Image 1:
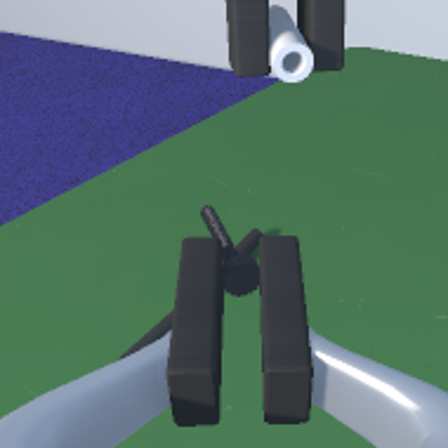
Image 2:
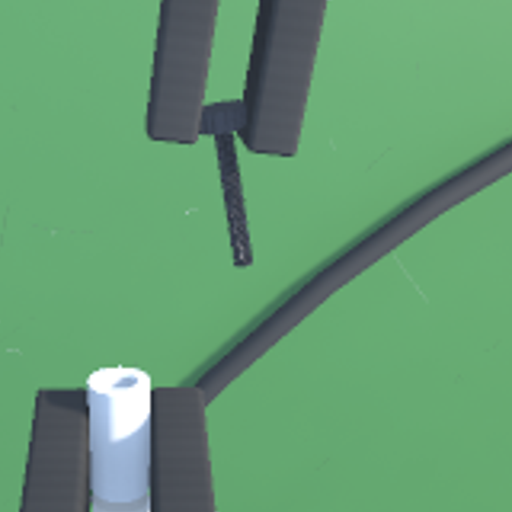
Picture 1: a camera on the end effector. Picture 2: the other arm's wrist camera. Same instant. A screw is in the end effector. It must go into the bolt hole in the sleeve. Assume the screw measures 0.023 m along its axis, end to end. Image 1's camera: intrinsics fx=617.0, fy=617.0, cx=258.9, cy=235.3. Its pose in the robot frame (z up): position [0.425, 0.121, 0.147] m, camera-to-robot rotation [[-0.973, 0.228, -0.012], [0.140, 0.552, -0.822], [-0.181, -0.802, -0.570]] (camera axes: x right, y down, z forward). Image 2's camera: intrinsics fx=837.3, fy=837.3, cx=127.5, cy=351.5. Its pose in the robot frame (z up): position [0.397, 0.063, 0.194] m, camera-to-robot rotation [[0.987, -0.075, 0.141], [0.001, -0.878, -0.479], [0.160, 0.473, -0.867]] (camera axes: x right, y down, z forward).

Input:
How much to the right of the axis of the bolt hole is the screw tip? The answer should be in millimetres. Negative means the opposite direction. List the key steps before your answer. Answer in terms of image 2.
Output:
Tip at (243, 263), bolt hole at (118, 380)
Gap along the axis ≈ 5.5 mm
Pushed straight in, it lands at (241, 298)
Its miss has a component of 119.6 px right
Scale that way ≈ 7.34 px/mm
Offset = 119.6 / 7.34 = 16.3 mm
Answer: 16.3
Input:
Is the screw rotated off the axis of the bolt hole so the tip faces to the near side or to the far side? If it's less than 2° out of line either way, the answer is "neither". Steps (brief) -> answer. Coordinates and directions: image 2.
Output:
If it were straight, the screw would be seen about 71° from end-on
It's seen about 68° from end-on
Its tail end leans 71 - 68 = 3° to the near side, so its tip points to the far side
Answer: Far side
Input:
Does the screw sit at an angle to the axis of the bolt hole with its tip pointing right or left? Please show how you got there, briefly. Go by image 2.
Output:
Tip at (243, 263)
20 mm back along its center line: (223, 130)
If it were straight, that would be at (250, 126)
The difference has a component of 28.0 px left
At about 7.28 px/mm, that's 28.0 / 7.28 = 3.8 mm
Its tail end leans asin(3.8 / 20) = 11° that way, so its tip points right
Answer: Right
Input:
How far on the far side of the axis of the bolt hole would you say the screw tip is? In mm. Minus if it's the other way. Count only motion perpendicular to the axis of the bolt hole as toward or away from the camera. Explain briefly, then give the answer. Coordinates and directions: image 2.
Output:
Image 2: tip at (243, 263), bolt hole at (118, 380)
Image 1: tip at (206, 210), bolt hole at (293, 63)
Let g be the gap along the axis, d the offset away from image 2's camera, and s the offset to the right in image 2
s ≈ 16.3 mm
In image 2 it looks 17.1 mm out along the axis: 0.89 g + 0.45 d - 0.04 s = 17.1
In image 1 it looks 17.0 mm out along the axis: 0.42 g + 0.78 d - 0.46 s = 17.0
Solving: g = 5.6 mm, d = 28.4 mm
Answer: 28.4
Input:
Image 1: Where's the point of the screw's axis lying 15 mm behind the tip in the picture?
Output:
(229, 253)
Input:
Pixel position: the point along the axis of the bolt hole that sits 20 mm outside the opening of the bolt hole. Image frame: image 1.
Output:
(318, 111)
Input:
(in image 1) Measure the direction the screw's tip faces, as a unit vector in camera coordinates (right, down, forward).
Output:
[-0.34, -0.55, 0.76]
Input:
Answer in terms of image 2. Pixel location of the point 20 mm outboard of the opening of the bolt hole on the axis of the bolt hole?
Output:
(116, 221)
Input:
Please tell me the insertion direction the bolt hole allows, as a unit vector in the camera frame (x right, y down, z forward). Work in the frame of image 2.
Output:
[0.01, 0.91, 0.42]
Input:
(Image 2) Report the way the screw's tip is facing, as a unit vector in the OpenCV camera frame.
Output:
[0.20, 0.87, 0.44]
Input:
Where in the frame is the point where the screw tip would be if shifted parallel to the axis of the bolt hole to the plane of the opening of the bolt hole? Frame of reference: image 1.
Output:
(204, 195)
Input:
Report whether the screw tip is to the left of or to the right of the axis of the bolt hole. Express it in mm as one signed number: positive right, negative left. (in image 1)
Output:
-23.8
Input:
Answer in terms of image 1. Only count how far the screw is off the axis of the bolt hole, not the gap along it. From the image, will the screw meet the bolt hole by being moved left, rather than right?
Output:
No
